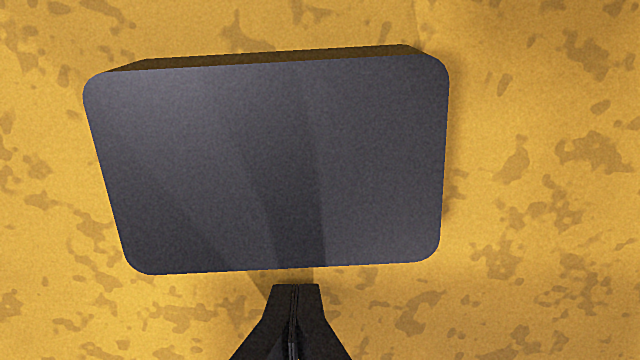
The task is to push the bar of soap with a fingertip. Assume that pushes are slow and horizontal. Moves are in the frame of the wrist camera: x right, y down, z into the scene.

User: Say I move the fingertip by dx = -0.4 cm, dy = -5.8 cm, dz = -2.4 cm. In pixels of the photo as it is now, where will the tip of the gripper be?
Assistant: (280, 147)

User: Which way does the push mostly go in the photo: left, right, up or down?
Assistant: up

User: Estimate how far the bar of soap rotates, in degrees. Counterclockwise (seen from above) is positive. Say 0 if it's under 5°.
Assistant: 0
